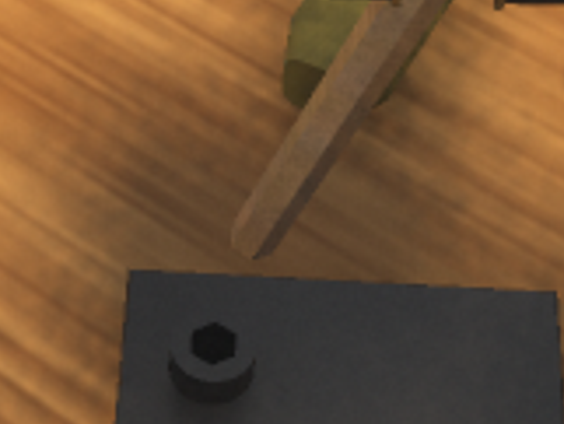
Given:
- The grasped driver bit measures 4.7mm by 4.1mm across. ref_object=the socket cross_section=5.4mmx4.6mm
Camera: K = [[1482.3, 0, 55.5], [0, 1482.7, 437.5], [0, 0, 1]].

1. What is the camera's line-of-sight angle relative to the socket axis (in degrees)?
30.5°

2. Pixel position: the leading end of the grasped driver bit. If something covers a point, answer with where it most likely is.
(251, 241)

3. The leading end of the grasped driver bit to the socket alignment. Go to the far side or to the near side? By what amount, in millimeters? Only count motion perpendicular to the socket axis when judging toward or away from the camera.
near side, 1.3 mm

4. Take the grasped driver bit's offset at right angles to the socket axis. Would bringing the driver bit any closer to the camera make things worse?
No

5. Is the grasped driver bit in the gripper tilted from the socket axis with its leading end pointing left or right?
left

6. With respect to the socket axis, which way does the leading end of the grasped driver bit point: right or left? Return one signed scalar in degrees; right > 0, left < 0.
-16.0

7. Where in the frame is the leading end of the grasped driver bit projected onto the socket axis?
(221, 250)

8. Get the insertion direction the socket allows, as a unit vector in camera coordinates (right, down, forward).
[0.05, 0.45, 0.89]

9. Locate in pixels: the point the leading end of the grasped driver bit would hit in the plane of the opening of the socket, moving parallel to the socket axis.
(239, 335)

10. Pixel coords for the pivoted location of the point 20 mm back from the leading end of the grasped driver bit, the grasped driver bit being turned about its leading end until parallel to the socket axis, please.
(267, 103)

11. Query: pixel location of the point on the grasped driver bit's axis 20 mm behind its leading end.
(333, 113)

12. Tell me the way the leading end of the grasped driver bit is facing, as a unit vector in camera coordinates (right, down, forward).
[-0.23, 0.41, 0.89]

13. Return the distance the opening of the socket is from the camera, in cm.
15.6 cm

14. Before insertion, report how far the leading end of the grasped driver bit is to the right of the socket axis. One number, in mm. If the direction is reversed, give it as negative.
2.6

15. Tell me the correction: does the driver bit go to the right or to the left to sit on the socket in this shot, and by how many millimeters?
To the left, 2.6 millimeters

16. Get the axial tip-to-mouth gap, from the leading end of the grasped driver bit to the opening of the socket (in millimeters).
17.3 mm

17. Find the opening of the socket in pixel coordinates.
(213, 343)
